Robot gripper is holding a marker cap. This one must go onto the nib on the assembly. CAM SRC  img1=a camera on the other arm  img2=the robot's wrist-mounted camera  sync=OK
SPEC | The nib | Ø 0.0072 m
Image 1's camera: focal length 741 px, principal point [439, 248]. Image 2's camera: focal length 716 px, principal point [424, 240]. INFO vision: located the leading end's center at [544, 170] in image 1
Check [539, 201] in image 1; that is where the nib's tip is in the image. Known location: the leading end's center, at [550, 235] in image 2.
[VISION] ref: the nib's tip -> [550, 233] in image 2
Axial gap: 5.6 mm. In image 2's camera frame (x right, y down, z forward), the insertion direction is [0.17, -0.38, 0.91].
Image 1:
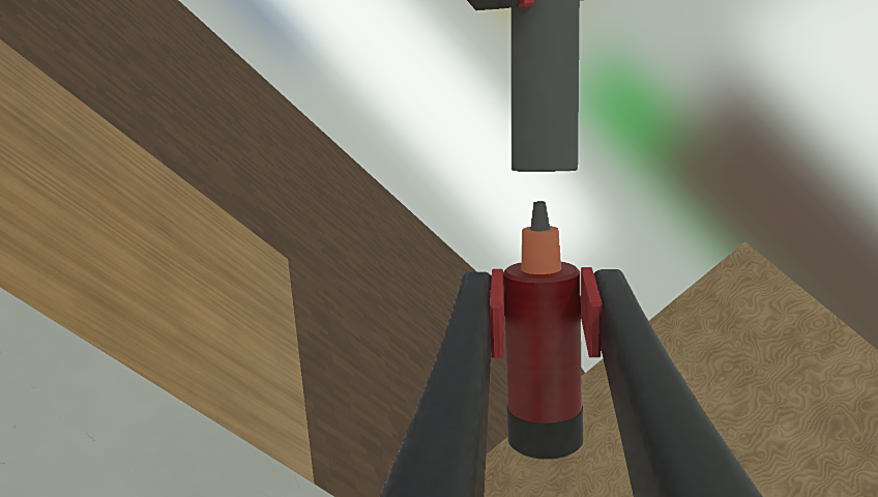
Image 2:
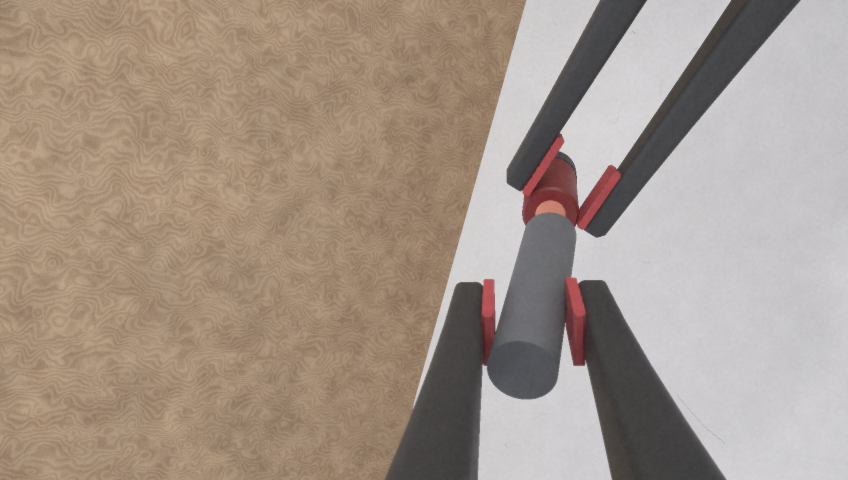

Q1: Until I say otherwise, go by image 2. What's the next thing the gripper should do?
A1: Swing the marker cap's tail end 5° right and 4° closer to the camera, pivoting on its leading end. Shift the marker cap 1.7 mm farther from the camera. Then push it straight on.
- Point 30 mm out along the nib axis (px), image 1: [535, 23]
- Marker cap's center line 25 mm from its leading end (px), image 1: [544, 20]
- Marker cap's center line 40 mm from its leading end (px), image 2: [528, 337]
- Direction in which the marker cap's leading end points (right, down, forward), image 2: [0.24, -0.44, 0.86]
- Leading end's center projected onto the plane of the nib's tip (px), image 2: [550, 226]
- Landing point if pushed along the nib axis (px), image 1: [544, 203]
